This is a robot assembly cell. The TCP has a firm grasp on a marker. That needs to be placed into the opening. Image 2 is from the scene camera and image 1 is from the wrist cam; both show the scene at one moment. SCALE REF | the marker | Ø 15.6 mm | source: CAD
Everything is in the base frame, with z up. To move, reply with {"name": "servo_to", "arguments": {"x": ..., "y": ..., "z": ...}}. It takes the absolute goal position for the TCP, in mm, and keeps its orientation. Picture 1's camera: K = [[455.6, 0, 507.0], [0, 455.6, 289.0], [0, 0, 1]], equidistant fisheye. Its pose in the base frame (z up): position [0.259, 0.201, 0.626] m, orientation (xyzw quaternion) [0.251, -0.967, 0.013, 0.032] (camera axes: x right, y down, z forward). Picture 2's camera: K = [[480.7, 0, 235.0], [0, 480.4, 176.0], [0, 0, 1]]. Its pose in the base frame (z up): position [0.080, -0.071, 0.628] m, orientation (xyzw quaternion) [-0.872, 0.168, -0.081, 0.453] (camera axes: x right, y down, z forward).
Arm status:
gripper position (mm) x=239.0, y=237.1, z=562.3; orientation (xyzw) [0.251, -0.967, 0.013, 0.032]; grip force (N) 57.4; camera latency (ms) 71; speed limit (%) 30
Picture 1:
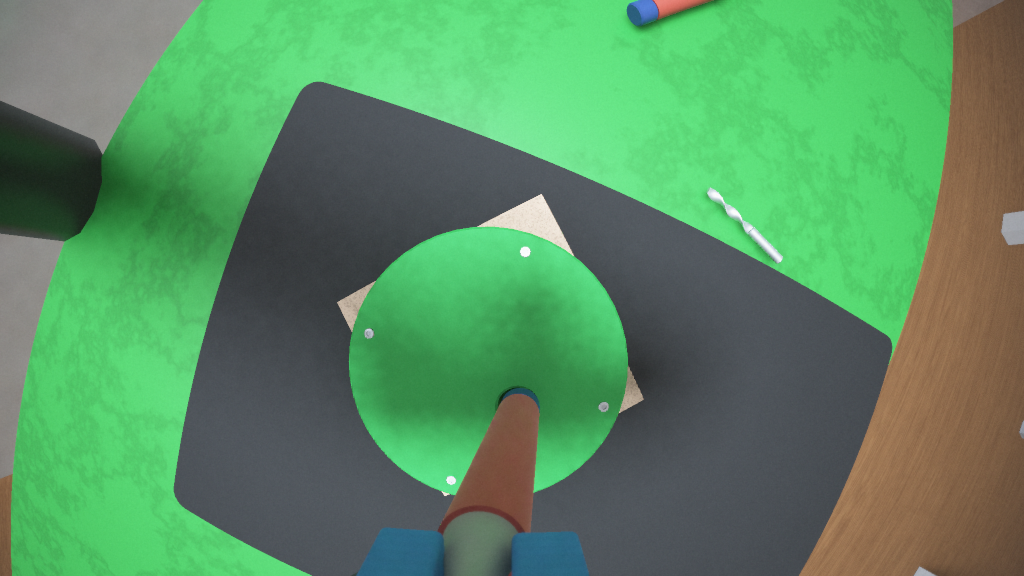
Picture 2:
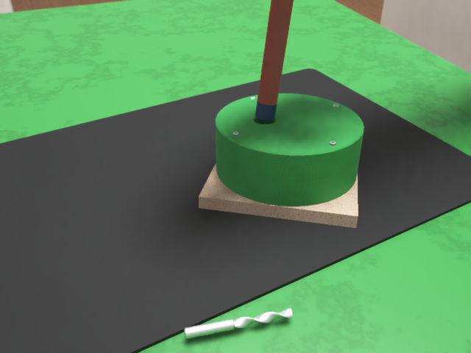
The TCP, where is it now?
x=239.0, y=237.1, z=562.3
